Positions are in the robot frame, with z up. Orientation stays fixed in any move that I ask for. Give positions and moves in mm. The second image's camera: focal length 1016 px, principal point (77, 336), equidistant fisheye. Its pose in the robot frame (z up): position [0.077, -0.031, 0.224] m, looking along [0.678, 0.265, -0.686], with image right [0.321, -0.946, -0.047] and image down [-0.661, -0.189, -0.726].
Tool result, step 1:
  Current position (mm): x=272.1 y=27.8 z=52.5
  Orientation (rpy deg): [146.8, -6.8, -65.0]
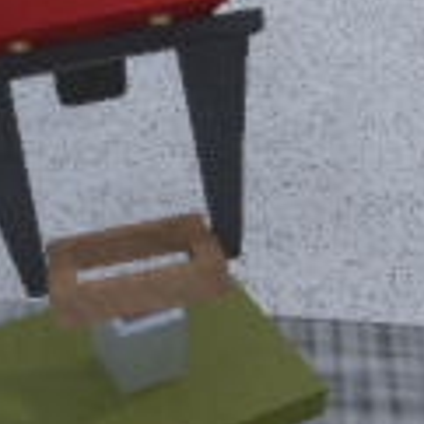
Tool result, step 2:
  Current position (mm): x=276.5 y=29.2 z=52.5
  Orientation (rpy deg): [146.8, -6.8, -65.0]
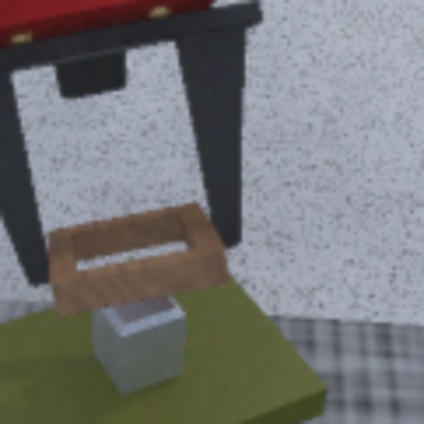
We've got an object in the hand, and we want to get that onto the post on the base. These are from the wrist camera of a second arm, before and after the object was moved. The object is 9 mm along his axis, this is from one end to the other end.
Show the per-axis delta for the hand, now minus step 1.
x=4.4 y=1.4 z=0.0

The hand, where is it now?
x=276.5 y=29.2 z=52.5
